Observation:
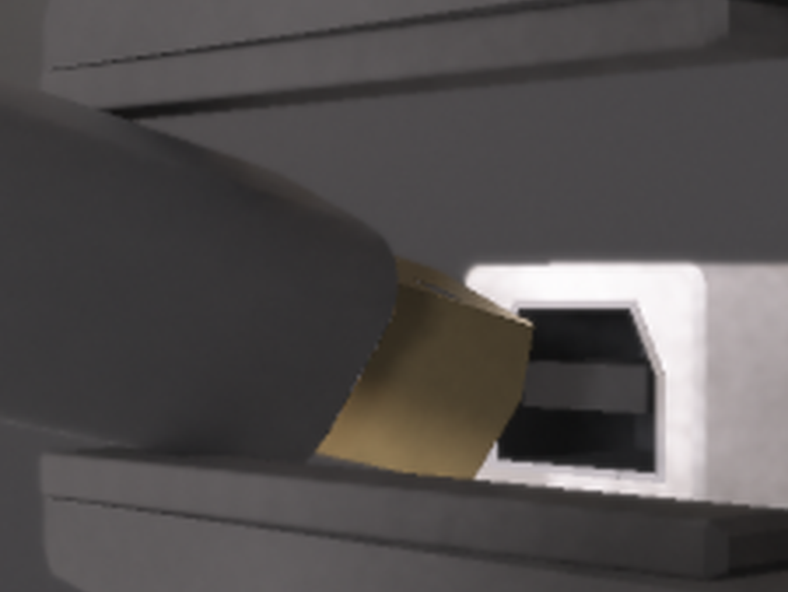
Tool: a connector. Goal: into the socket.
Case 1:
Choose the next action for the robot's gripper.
Swing the connector's rear end 11° down in the image, pivoting on its tip. Roll it 26° counterclockwise, as seen from its rear end. Shift the connector 0.10 cm down in the image and 0.18 cm farther from the camera. Then push it straight in.
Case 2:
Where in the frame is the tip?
(446, 370)
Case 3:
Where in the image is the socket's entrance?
(574, 387)
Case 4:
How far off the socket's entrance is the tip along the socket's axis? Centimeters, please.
1.20 cm
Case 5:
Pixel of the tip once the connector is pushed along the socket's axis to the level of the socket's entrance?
(606, 364)
